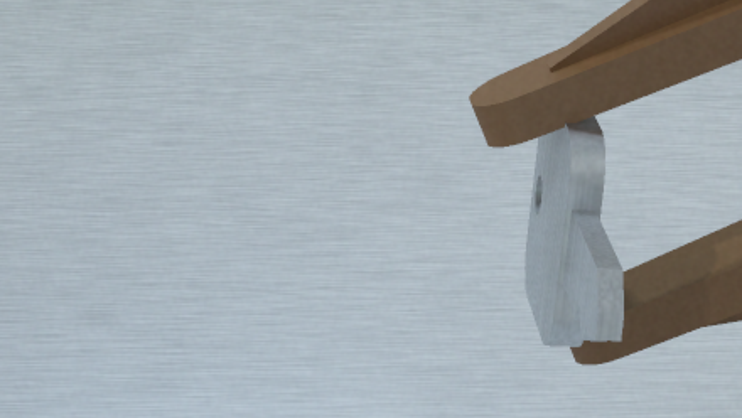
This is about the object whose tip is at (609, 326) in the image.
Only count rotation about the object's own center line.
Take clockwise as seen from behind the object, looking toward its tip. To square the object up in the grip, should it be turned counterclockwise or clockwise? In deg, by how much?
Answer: clockwise, 27°
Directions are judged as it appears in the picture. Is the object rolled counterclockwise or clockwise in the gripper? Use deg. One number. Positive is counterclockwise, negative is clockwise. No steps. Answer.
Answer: -27
